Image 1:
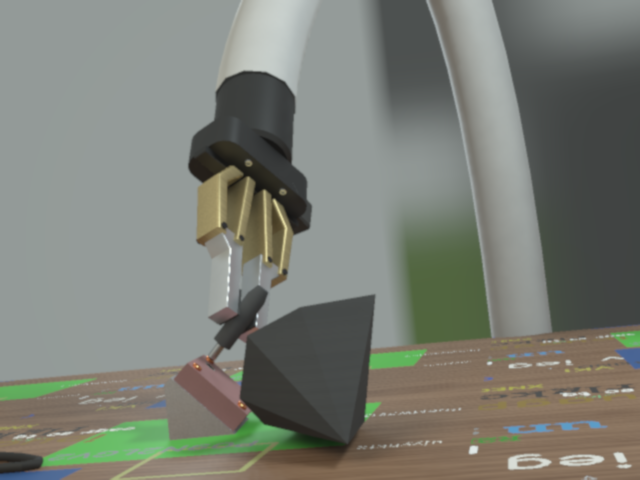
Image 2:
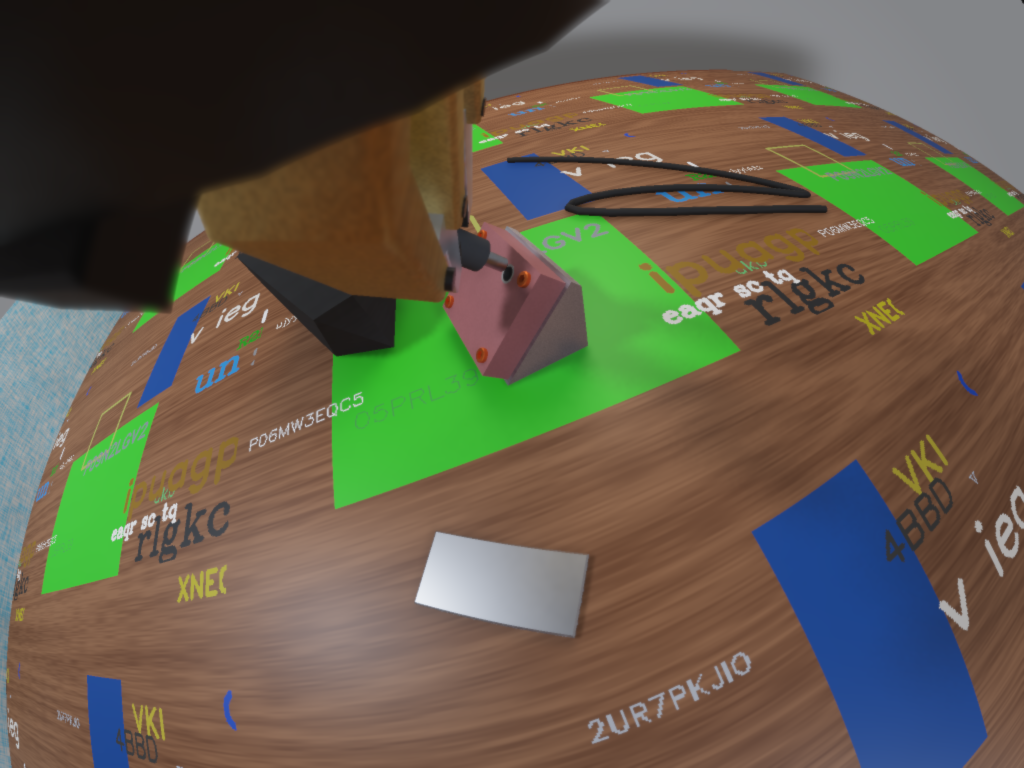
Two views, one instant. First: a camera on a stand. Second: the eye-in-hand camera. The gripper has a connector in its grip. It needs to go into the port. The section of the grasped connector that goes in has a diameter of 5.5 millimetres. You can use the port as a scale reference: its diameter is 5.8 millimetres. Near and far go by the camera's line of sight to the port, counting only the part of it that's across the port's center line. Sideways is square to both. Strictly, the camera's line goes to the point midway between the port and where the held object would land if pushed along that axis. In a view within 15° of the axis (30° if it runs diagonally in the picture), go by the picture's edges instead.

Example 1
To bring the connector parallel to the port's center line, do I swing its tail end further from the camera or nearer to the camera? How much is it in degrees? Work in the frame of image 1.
1° further
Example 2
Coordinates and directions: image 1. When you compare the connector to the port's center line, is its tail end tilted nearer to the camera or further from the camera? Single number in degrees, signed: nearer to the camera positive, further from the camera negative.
1
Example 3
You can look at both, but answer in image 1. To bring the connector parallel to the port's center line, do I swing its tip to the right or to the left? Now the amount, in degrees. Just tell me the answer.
3° left
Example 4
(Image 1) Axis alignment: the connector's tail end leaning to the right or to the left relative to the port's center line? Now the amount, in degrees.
3° left
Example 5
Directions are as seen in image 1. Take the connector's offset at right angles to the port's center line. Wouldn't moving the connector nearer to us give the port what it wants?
Yes
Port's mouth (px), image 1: (210, 366)
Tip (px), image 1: (210, 358)
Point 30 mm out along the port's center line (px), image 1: (242, 328)
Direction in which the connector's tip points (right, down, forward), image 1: [-0.60, 0.80, 0.03]
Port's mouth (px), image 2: (507, 273)
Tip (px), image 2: (504, 265)
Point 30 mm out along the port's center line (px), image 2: (436, 251)
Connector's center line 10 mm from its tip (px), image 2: (482, 256)
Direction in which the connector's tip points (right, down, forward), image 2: [0.77, 0.15, 0.62]
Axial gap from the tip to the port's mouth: 3.7 mm
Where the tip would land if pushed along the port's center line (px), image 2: (512, 268)
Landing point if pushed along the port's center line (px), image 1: (206, 363)
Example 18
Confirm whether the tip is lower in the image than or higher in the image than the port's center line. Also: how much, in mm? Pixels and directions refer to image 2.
2.5 mm higher
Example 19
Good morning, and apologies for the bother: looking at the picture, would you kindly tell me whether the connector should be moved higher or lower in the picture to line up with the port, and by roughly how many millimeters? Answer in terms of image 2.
Lower, by 2.5 mm
